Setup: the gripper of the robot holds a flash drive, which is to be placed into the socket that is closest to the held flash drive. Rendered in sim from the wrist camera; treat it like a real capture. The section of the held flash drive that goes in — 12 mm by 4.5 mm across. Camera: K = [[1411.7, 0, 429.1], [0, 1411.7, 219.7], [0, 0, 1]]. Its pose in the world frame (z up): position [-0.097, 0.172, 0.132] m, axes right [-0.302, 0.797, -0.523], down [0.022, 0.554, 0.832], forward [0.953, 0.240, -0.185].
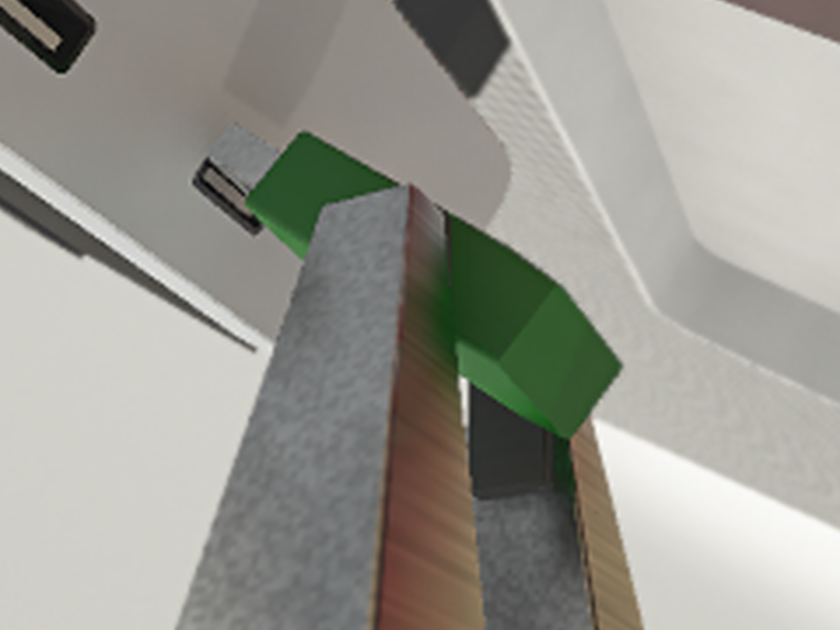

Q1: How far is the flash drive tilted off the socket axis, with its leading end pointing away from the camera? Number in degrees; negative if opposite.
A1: 4

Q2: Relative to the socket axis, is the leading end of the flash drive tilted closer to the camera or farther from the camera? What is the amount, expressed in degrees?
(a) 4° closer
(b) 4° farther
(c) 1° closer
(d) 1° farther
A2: b

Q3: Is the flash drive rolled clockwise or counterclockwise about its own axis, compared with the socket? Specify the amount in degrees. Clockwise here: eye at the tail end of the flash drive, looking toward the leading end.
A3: 3° clockwise

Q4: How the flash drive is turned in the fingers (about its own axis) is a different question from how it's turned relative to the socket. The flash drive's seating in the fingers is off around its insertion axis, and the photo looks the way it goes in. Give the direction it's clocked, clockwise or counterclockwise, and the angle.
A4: clockwise, 4°

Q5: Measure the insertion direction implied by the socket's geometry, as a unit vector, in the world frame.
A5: [0.77, -0.64, 0.00]

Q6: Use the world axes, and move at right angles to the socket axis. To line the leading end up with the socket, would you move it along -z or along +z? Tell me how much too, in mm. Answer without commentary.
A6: 2 mm +z

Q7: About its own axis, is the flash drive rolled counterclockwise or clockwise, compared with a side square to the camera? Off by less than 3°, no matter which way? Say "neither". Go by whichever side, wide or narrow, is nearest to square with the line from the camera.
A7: clockwise

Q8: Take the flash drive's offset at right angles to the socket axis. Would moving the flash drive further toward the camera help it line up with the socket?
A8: No

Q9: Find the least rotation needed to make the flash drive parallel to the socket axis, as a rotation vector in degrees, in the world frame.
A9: [-3, -4, -3]
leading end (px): (247, 168)
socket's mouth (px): (239, 188)
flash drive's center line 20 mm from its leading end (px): (365, 241)
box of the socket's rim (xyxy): [197, 144, 278, 230]
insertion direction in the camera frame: [-0.74, -0.34, 0.58]
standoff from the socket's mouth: 2 mm
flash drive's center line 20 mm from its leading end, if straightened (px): (381, 231)
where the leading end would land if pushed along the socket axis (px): (233, 161)
